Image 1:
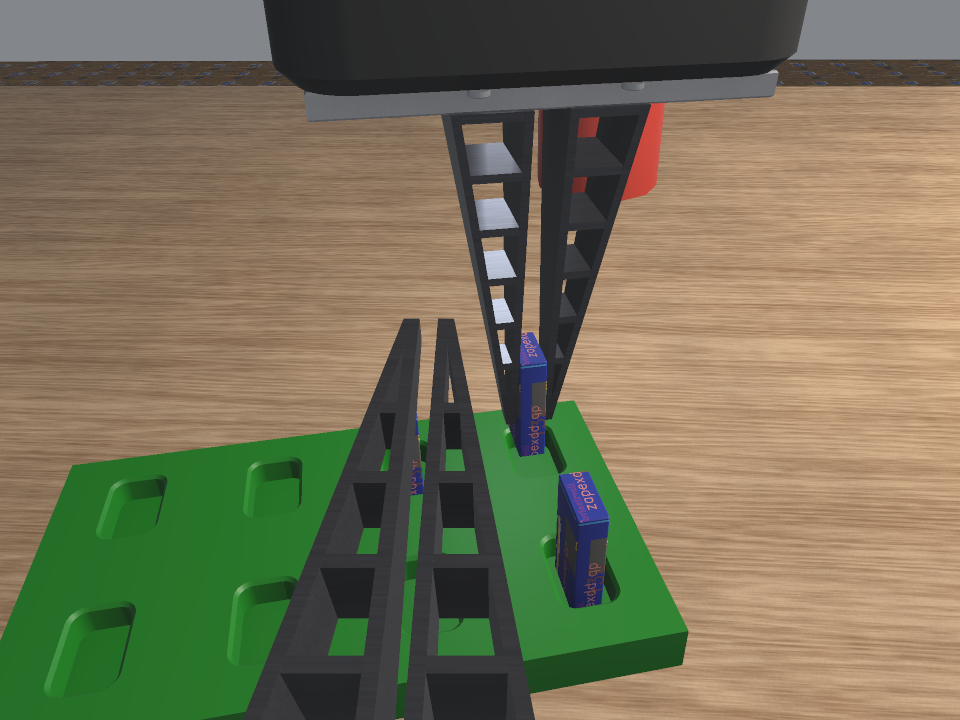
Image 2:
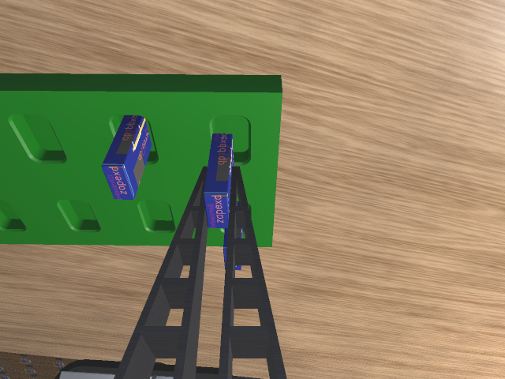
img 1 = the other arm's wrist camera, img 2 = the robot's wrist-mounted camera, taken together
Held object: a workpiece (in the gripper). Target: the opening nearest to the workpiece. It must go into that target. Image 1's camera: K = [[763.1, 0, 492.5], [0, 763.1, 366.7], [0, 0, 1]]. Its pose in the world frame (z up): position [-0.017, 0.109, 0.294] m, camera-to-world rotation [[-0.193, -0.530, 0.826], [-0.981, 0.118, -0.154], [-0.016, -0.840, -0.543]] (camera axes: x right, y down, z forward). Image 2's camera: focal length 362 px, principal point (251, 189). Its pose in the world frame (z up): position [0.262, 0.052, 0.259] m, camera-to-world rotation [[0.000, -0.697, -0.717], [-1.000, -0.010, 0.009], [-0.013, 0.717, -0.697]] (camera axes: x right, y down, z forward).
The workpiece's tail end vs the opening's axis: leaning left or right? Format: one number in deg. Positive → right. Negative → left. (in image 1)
0.1
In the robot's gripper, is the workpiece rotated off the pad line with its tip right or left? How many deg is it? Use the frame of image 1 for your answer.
0.6° right
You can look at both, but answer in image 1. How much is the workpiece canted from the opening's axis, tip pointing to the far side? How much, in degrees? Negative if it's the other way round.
-0.2
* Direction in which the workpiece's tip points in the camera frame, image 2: [0.01, -0.71, 0.70]
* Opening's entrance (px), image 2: (231, 142)
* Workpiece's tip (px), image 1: (525, 438)
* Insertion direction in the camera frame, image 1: [0.02, 0.84, 0.54]
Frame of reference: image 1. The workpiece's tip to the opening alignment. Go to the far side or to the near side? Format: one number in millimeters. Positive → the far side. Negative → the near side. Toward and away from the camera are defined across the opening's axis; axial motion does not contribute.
1.0
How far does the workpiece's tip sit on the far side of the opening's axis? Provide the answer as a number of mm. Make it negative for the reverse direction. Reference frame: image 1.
-1.0
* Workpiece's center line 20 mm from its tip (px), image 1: (526, 385)
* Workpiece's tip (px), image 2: (223, 150)
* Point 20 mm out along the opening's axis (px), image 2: (228, 175)
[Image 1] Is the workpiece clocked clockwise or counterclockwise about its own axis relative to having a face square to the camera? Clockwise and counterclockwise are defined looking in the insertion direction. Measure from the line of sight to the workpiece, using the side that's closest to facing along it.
Counterclockwise
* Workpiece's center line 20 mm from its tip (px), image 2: (220, 185)
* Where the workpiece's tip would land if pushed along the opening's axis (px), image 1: (525, 451)
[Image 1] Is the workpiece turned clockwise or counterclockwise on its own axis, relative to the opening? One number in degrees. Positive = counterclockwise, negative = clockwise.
0.0
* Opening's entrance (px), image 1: (533, 449)
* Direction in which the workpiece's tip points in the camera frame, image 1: [0.01, 0.84, 0.54]
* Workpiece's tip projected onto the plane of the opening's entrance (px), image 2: (224, 142)
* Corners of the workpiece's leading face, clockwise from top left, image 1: (507, 423), (531, 420), (544, 454), (519, 457)
